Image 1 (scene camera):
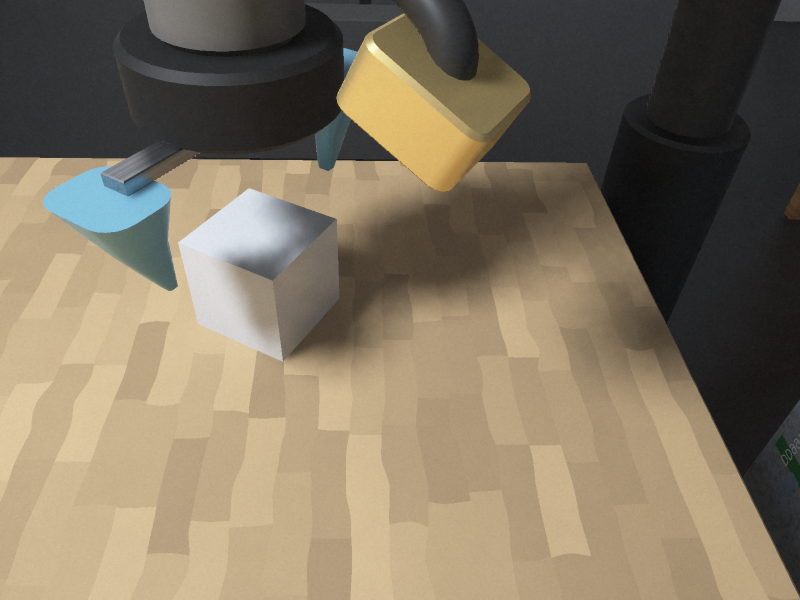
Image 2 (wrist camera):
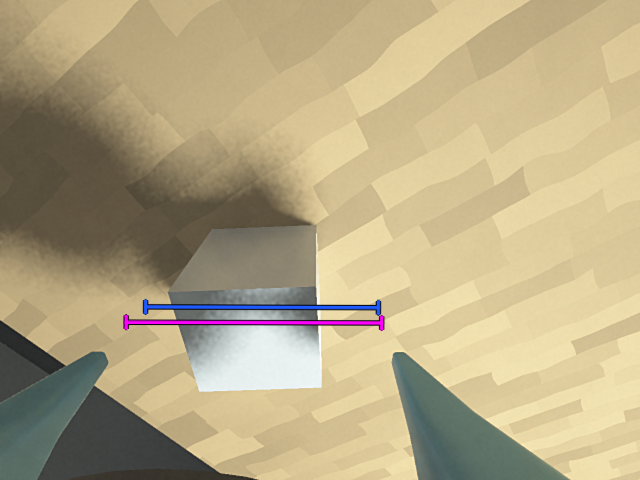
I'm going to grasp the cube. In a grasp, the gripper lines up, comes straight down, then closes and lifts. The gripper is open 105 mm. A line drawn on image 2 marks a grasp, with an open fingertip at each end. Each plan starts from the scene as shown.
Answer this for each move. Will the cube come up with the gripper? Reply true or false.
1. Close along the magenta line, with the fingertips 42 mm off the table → true
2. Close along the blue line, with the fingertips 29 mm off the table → true
